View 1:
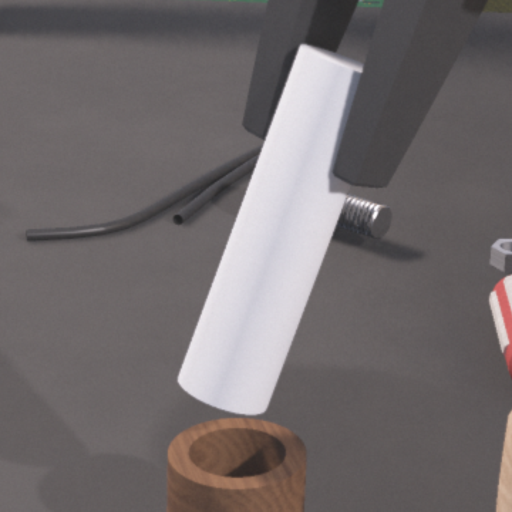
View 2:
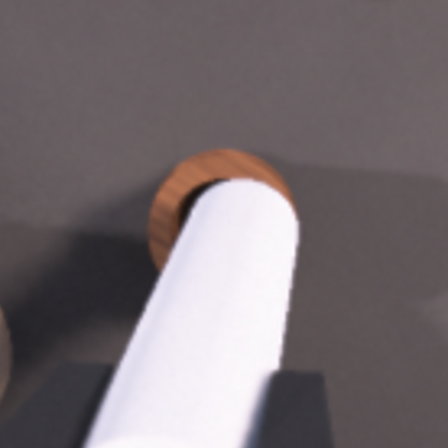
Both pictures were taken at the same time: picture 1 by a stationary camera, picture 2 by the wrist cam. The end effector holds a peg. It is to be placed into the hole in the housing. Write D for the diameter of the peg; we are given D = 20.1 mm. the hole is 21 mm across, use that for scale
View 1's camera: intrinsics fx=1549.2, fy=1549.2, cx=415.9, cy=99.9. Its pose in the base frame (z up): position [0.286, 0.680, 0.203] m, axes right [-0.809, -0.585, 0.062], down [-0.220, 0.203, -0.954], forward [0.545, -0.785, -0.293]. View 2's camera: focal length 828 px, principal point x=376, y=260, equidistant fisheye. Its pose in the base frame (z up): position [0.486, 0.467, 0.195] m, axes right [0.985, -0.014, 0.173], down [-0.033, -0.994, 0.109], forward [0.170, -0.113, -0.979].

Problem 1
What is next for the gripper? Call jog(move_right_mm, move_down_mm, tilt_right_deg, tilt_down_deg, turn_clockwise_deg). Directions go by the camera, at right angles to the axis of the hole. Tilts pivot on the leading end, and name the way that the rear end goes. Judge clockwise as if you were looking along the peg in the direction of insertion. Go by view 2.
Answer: jog(-4.0, 0.9, 8, -18, 0)
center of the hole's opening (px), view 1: x=237, y=452
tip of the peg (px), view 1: x=222, y=392
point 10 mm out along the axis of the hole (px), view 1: x=238, y=410
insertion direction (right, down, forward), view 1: [-0.06, 0.95, 0.29]
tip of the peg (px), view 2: x=243, y=231
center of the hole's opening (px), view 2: x=222, y=231
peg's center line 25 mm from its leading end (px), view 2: x=224, y=292
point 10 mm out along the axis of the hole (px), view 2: x=221, y=235
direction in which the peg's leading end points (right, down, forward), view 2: [-0.03, -0.41, 0.91]
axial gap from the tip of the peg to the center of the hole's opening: 13.2 mm
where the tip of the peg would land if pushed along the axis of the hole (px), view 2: x=242, y=226
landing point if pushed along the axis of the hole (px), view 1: x=221, y=447

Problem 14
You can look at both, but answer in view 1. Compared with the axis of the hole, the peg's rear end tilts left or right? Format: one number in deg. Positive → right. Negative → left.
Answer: 18.0

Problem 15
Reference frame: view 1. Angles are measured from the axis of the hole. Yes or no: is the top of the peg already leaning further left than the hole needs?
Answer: no
